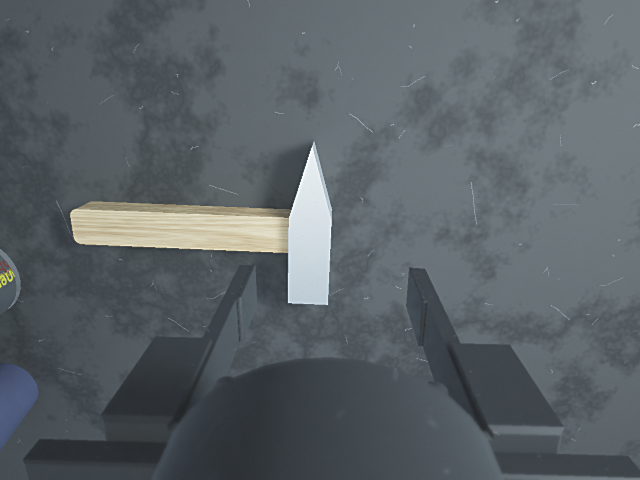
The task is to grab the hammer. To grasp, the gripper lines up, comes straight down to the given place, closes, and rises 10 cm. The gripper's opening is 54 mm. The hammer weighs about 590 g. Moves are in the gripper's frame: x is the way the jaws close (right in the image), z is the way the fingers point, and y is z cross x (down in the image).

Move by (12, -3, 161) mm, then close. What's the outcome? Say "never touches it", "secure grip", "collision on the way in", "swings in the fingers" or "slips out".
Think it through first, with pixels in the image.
Open fingertips: (311, 181) and (389, 182)
Their height above the table: 8 mm
Way in: a finger hits the hammer at (309, 199).
Answer: collision on the way in

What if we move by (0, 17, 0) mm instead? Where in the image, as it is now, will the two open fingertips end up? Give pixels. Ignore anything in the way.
(258, 325) and (404, 328)

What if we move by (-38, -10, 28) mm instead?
(174, 231) and (305, 233)
